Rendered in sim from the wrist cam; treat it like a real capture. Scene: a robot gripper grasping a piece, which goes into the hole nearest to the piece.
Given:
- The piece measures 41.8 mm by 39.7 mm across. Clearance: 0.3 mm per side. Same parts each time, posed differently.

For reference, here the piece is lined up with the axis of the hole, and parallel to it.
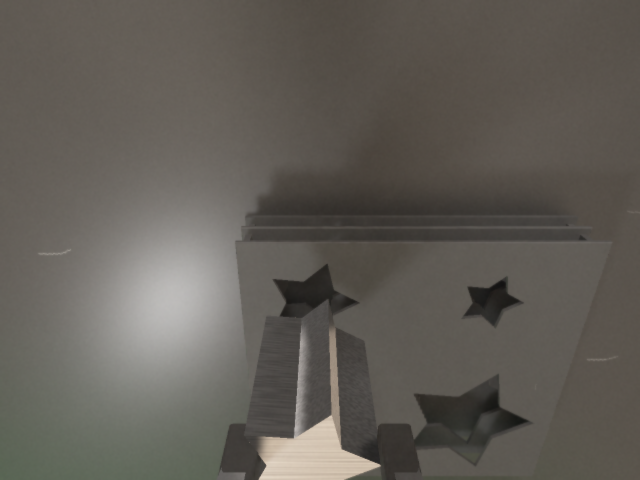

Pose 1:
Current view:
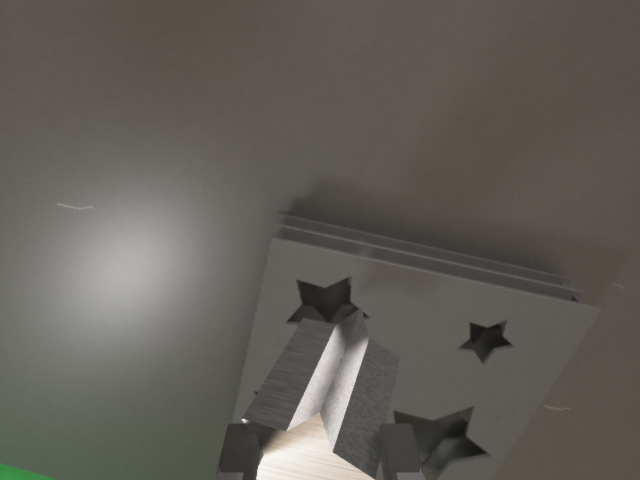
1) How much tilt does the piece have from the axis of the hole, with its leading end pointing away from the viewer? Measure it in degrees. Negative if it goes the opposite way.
4.3
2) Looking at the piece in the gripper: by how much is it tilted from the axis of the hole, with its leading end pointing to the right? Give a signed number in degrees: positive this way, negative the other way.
16.7
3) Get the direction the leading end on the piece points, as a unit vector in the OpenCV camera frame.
[0.29, -0.37, 0.88]

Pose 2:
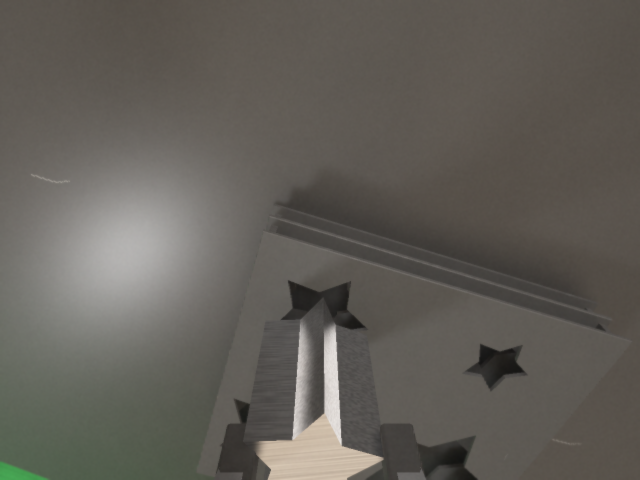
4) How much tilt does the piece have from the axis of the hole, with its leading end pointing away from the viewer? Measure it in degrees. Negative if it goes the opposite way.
0.3
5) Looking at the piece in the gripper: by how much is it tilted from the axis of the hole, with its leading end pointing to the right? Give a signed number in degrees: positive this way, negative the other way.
-2.8
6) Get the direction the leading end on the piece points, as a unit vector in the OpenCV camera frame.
[0.00, -0.44, 0.90]

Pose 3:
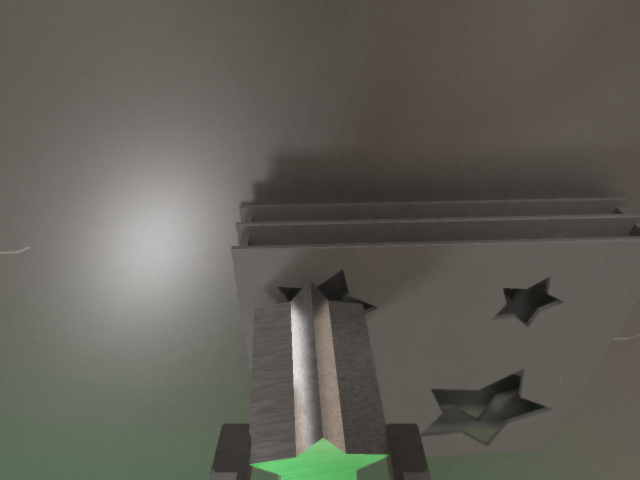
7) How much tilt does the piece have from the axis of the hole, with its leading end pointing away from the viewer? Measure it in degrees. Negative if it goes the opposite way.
-6.3
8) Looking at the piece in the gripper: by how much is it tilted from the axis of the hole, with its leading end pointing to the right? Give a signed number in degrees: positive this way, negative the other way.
-1.7
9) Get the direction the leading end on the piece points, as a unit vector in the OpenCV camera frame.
[-0.08, -0.68, 0.73]

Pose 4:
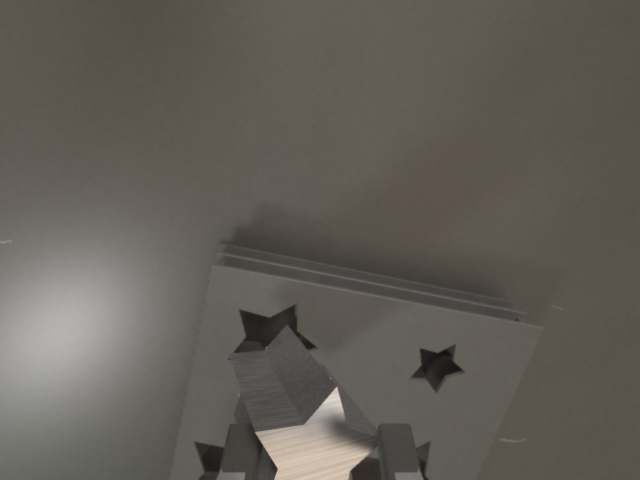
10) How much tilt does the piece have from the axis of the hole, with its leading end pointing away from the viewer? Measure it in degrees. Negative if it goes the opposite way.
9.8
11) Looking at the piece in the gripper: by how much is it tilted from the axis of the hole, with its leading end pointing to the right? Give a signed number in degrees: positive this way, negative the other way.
-12.5
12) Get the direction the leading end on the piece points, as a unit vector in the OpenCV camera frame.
[-0.33, -0.13, 0.93]

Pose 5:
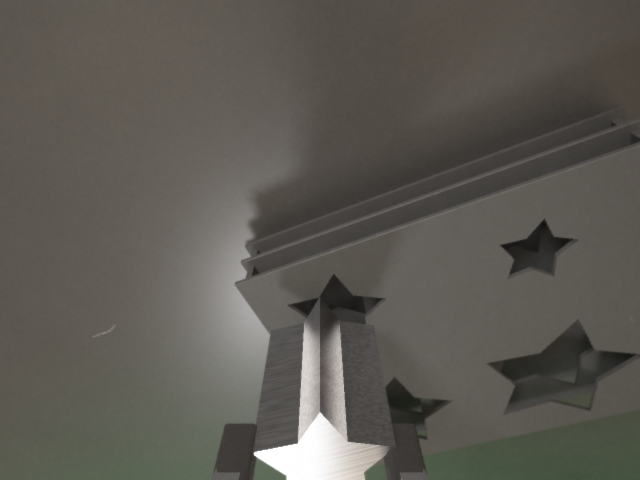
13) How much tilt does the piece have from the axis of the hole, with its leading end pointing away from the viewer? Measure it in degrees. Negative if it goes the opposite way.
7.8
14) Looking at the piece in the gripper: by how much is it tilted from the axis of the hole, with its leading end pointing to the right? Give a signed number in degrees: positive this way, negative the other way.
-0.8
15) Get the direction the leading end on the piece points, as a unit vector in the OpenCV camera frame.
[0.00, -0.44, 0.90]

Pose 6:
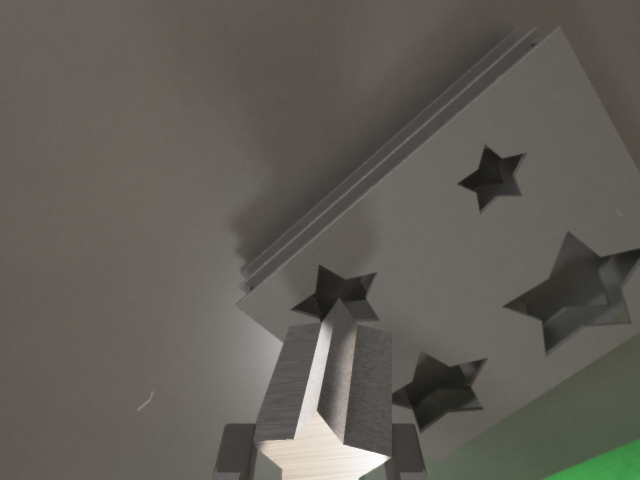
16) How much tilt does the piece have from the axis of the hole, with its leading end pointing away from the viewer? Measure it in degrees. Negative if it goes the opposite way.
3.1
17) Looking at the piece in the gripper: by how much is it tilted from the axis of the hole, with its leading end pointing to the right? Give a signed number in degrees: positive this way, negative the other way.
13.7
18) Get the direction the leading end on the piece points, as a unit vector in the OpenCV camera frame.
[0.15, -0.43, 0.89]

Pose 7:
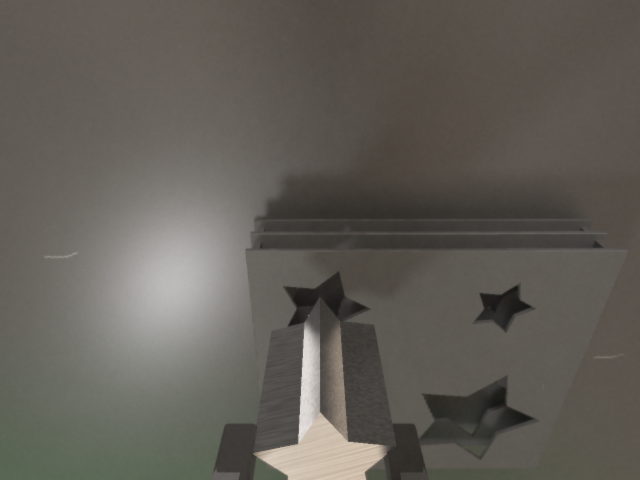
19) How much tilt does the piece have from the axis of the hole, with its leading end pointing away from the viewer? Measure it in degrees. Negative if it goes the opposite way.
3.6
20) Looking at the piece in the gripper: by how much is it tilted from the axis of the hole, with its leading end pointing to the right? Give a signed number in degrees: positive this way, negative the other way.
0.1
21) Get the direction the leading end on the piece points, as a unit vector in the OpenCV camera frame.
[0.00, -0.44, 0.90]
